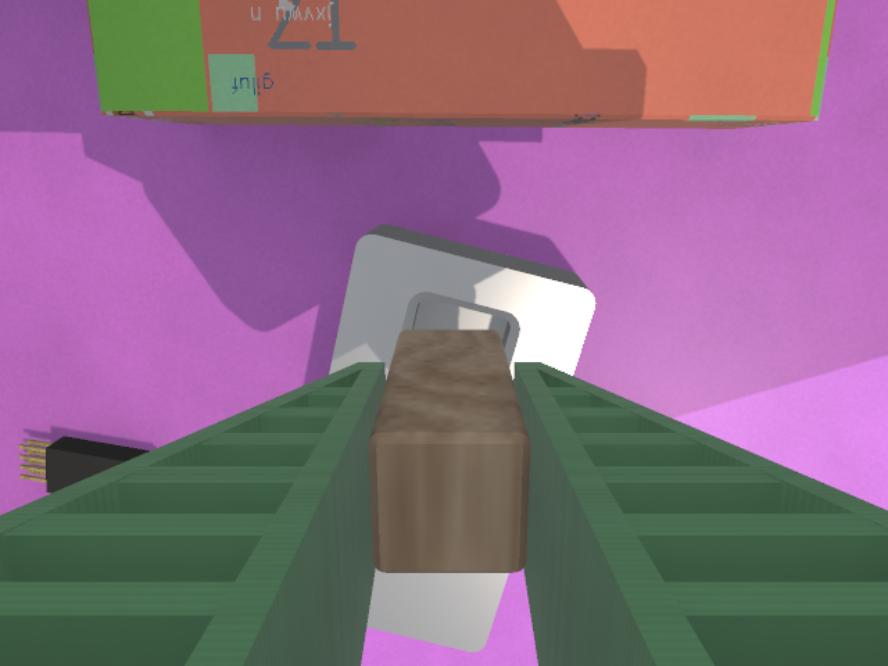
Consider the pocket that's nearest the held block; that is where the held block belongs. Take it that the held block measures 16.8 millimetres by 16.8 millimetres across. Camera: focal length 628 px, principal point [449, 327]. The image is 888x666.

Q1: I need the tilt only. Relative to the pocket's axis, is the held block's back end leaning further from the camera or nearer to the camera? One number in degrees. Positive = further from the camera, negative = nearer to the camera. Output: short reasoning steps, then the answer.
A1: Tip at [449, 376]
30 mm back along its center line: [449, 459]
If it were straight, that would be at [438, 459]
The difference has a component of 1.7 px nearer to the camera
At about 7.38 px/mm, that's 1.7 / 7.38 = 0.2 mm
Its back end leans asin(0.2 / 30) = 0° that way
Final answer: 0
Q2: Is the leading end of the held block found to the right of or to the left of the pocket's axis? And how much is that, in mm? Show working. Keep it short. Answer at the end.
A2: Tip at [449, 376], pocket at [454, 355]
Gap along the axis ≈ 11.7 mm
Pushed straight in, it lands at [452, 354]
Its miss has a component of 1.8 px to the left
Scale that way ≈ 5.36 px/mm
Offset = 1.8 / 5.36 = 0.3 mm
Final answer: left, 0.3 mm
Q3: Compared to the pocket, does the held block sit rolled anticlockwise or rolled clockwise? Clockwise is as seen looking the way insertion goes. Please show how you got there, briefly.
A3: Across its tip, its midline runs from [405, 376] to [494, 376]
Matched to the pocket, that would run from [406, 366] to [492, 386]
So it's rolled about 14° anticlockwise
Final answer: anticlockwise
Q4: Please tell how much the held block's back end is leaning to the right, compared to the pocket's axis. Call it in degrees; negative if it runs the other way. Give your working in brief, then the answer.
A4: Tip at [449, 376]
30 mm back along its center line: [449, 459]
If it were straight, that would be at [438, 459]
The difference has a component of 11.4 px to the right
At about 8.15 px/mm, that's 11.4 / 8.15 = 1.4 mm
Its back end leans asin(1.4 / 30) = 3° that way, so its tip points to the left
Final answer: 3
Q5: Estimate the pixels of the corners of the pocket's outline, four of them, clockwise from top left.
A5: [418, 298], [513, 322], [488, 409], [397, 387]
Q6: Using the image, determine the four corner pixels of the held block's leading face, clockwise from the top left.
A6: [404, 333], [495, 333], [493, 417], [405, 417]
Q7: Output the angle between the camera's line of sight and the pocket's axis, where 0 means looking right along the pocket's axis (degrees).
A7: 18 degrees
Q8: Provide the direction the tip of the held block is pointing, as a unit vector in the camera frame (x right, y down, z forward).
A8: [0.00, -0.27, 0.96]
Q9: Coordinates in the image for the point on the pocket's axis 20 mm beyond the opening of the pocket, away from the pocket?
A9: [449, 395]
